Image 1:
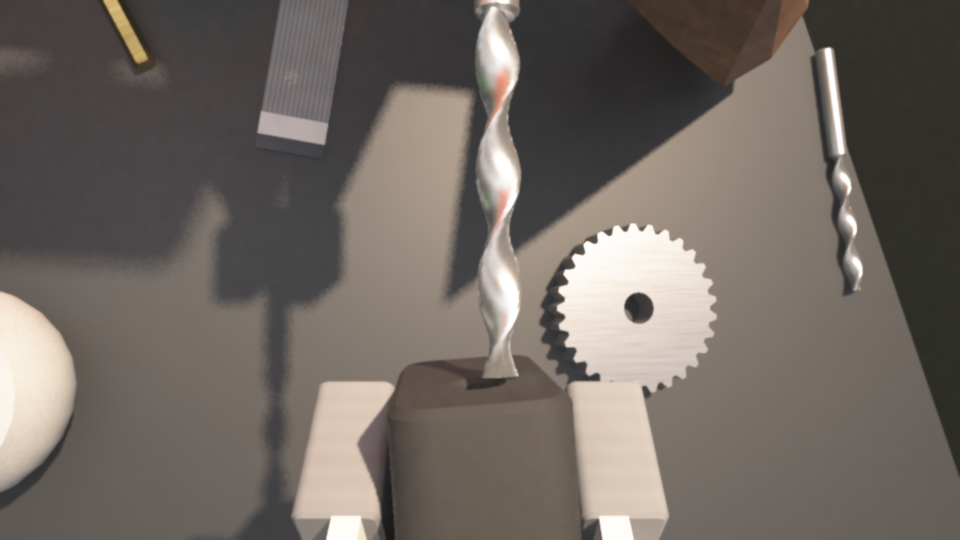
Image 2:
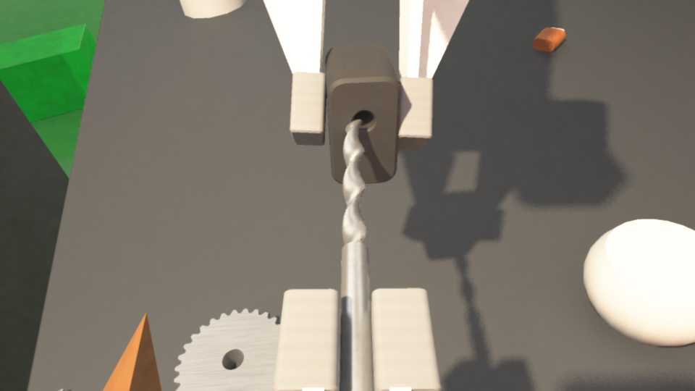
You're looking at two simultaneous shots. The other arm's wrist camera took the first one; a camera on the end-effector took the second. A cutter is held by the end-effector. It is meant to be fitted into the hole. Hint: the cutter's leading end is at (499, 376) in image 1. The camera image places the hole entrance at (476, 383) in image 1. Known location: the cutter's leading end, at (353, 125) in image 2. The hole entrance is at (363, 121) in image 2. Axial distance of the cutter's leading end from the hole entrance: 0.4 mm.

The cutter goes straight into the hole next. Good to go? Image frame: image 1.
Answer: No. Swing the cutter's rear end 3° left and 5° towards the camera, pivoting on its leading end. Move the cutter 2.7 mm left and 1.0 mm towards the camera. Then slide it straight in.

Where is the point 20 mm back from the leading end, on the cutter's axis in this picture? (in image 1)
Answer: (498, 200)

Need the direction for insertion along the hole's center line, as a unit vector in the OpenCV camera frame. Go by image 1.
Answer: [0.07, 1.00, 0.01]

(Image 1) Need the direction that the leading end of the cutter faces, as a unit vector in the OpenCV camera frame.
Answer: [0.01, 1.00, -0.08]

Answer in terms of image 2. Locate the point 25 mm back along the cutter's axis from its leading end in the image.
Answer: (354, 190)

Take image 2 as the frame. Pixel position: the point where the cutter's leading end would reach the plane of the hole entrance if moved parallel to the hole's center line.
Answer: (353, 124)

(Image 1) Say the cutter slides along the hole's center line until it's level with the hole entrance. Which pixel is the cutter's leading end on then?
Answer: (500, 380)
